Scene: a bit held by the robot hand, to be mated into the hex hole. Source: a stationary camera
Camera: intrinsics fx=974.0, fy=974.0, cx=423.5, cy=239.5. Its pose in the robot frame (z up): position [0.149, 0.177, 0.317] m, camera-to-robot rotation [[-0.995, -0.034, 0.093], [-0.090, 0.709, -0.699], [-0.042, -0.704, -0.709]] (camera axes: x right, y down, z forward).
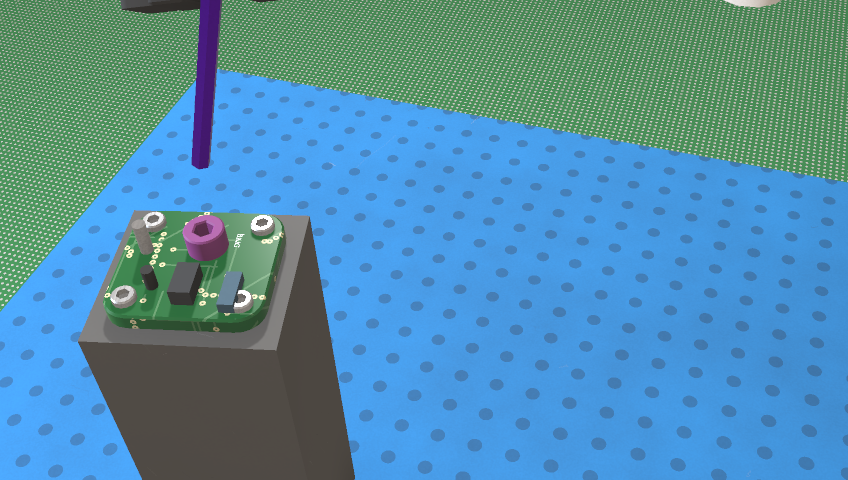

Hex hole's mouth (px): (203, 228)
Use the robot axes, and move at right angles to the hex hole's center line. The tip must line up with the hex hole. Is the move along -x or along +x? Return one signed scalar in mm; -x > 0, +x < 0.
-4.0
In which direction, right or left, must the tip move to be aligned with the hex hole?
Left
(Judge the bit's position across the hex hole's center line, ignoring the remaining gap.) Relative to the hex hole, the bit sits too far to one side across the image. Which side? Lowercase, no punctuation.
right
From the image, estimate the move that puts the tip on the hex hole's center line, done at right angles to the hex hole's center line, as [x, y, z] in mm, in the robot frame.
[4.0, -0.7, 0.0]
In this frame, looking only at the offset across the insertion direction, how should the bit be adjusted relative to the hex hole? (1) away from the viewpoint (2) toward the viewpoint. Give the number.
1
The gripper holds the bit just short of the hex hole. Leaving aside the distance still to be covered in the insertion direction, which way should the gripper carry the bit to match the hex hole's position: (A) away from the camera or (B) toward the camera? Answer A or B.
A
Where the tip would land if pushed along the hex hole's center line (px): (218, 230)
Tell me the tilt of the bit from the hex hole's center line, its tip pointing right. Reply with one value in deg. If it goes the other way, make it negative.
-13
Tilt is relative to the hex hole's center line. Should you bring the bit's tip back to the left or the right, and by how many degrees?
The right, 13°
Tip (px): (200, 163)
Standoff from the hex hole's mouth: 21.4 mm
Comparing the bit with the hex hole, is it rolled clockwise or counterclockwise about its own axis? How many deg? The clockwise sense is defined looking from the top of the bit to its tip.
2° counterclockwise
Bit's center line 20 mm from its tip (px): (205, 95)
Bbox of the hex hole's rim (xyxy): [193, 221, 213, 235]
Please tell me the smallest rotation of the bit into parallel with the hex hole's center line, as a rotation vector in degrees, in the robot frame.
[0, 15, 0]
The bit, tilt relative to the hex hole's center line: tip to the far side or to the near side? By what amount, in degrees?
6° to the far side
